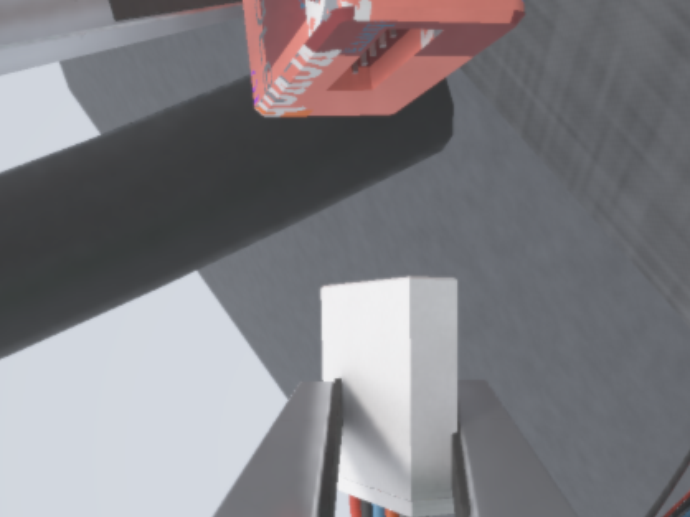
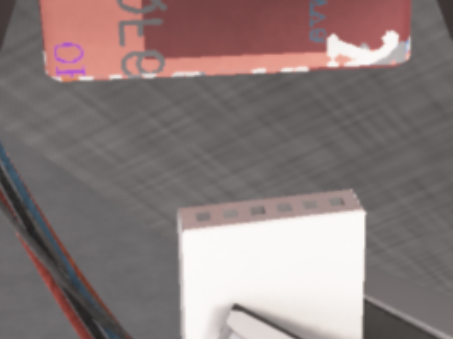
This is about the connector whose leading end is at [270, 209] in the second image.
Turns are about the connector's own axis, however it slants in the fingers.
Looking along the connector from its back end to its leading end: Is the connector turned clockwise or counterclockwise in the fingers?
Clockwise
